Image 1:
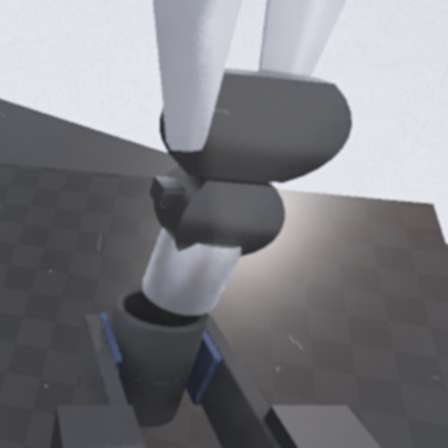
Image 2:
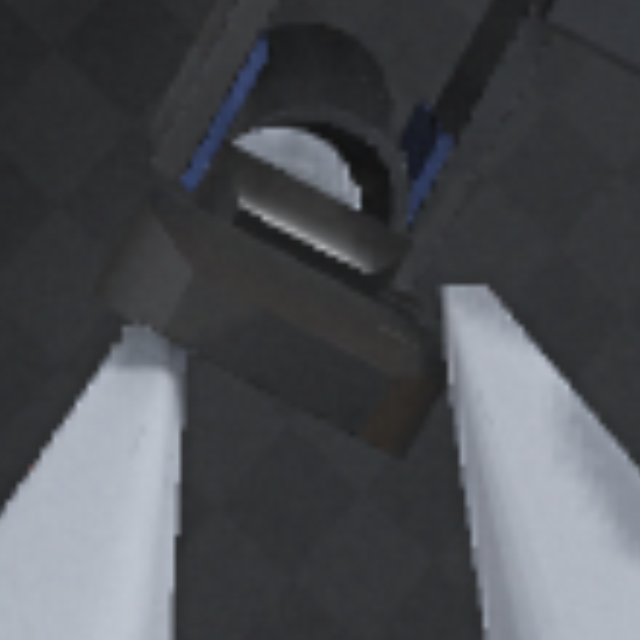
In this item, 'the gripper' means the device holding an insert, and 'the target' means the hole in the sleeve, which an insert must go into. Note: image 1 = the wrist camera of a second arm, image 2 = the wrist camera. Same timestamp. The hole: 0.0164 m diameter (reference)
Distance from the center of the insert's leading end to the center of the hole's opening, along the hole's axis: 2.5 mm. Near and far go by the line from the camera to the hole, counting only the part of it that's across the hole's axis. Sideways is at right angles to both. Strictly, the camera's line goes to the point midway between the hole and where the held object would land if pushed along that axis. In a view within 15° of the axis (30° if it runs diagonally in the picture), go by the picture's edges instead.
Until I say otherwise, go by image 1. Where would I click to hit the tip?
[177, 294]
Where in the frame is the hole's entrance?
[160, 306]
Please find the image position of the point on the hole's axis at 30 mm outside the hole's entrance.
[196, 166]
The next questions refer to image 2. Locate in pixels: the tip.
[277, 205]
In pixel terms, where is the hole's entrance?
[312, 201]
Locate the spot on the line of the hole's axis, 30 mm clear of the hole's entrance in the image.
[325, 340]
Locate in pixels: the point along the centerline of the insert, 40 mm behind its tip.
[277, 342]
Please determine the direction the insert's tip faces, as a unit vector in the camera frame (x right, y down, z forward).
[-0.01, -0.08, 1.00]
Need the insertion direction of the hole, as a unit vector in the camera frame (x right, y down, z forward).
[-0.03, -0.21, 0.98]
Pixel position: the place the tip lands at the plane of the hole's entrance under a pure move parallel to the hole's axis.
[277, 195]
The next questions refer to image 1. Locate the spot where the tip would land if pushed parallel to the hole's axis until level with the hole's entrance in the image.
[174, 304]
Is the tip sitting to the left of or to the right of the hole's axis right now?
Right
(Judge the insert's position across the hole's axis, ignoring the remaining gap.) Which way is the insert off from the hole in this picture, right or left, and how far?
Right, 3 mm
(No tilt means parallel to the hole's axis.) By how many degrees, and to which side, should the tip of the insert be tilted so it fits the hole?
6.9° to the right
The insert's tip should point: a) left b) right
b
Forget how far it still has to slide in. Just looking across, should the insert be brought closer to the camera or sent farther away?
closer
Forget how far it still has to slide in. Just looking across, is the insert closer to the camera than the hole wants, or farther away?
farther away
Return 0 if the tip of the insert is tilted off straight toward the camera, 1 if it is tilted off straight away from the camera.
1
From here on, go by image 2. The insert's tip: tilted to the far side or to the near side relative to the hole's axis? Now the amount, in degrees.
Far side, 7.7°
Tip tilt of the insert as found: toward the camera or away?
As found, the tip is tilted 7.7° away from the camera.
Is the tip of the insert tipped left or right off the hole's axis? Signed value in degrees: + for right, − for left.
0.7
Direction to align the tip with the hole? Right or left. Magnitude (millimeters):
Right, 3 mm
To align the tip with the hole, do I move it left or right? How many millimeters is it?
Right, 3 mm
